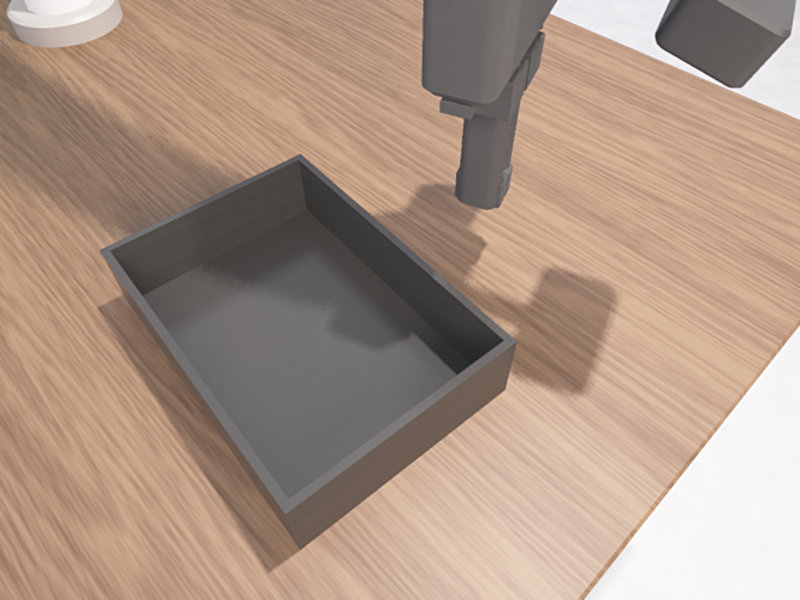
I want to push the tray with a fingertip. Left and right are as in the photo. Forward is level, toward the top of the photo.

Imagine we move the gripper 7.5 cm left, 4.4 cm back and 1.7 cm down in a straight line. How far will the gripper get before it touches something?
About 4.6 cm
